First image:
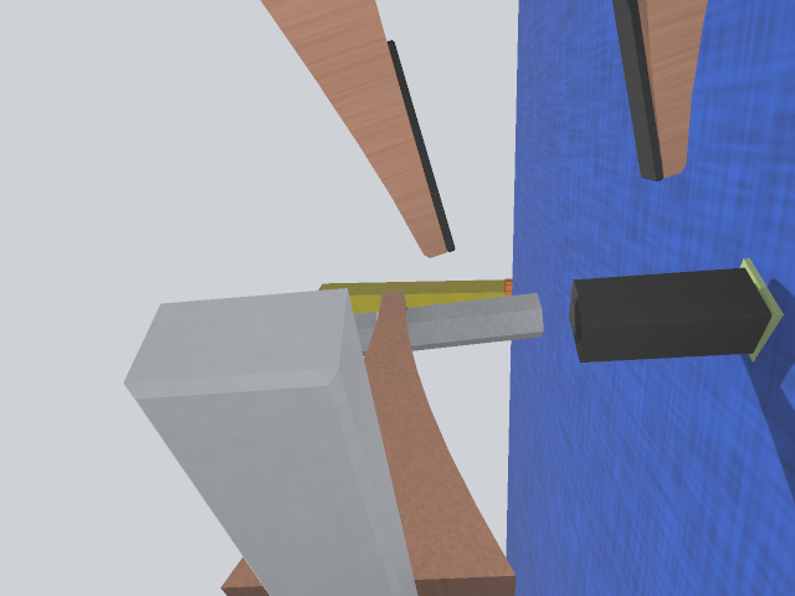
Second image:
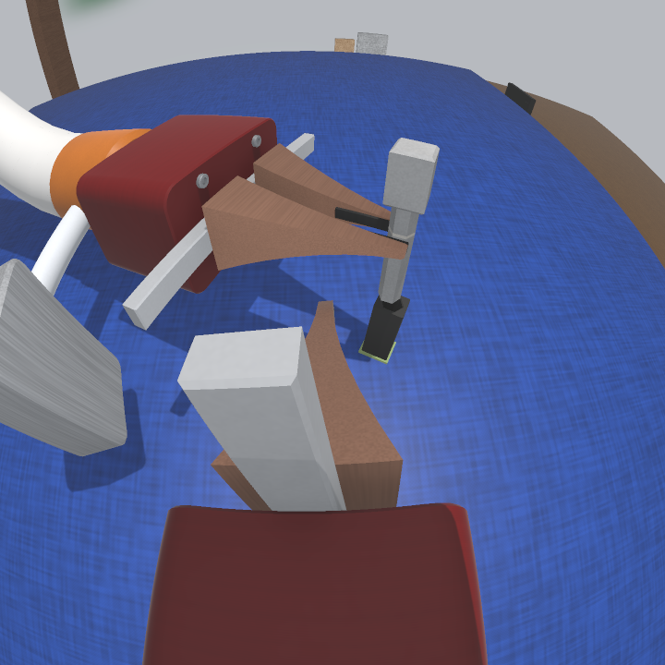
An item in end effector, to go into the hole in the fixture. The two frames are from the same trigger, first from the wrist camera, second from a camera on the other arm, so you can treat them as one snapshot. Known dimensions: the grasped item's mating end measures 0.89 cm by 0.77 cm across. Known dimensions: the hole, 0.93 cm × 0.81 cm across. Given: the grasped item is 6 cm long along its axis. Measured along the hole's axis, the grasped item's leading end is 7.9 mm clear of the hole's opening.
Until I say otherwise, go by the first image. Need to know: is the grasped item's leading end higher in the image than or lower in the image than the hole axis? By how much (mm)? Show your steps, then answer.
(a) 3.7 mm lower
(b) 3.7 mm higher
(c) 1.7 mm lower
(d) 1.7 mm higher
Tip at (538, 315), hole at (576, 321)
Gap along the axis ≈ 7.9 mm
Pushed straight in, it lands at (580, 312)
Its miss has a component of 8.4 px toward the top of the picture
Scale that way ≈ 5.08 px/mm
Offset = 8.4 / 5.08 = 1.7 mm
So: d
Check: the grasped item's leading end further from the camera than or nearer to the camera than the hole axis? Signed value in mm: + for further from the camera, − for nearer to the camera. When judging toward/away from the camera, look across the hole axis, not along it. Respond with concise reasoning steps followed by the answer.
The first image: tip at (538, 315), hole at (576, 321)
The second image: tip at (389, 295), hole at (392, 302)
Let g be the gap along the axis, d the offset away from the first image's camera, and s the offset downward in the first image
s ≈ -1.7 mm
In the first image it looks 6.9 mm out along the axis: 0.98 g + 0.19 d = 6.9
In the second image it looks -2.1 mm across the axis (right is positive): 0.72 d - 0.69 s = -2.1
Solving: g = 7.9 mm, d = -4.5 mm
So: -4.5
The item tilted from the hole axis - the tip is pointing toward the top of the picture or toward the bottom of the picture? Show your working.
Tip at (538, 315)
30 mm back along its center line: (386, 332)
If it were straight, that would be at (386, 324)
The difference has a component of 7.6 px toward the bottom of the picture
At about 5.0 px/mm, that's 7.6 / 5.0 = 1.5 mm
Its back end leans asin(1.5 / 30) = 3° that way, so its tip points toward the top of the picture
So: up
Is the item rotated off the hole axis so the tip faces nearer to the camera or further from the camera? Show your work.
If it were straight, the item would be seen about 83° from end-on
It's seen about 80° from end-on
Its back end leans 83 - 80 = 3° nearer to the camera, so its tip points further from the camera
So: further
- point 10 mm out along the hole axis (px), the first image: (526, 324)
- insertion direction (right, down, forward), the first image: [0.99, -0.07, -0.12]
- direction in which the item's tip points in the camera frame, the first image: [0.99, -0.12, -0.07]
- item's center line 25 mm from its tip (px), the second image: (399, 243)
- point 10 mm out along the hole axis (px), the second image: (397, 285)
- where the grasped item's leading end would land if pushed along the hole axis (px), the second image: (385, 308)
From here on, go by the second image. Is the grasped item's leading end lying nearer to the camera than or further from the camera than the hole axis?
nearer
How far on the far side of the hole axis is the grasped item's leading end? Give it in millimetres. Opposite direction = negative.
-4.3
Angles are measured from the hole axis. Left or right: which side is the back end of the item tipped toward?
Left
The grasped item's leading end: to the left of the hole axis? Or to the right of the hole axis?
left
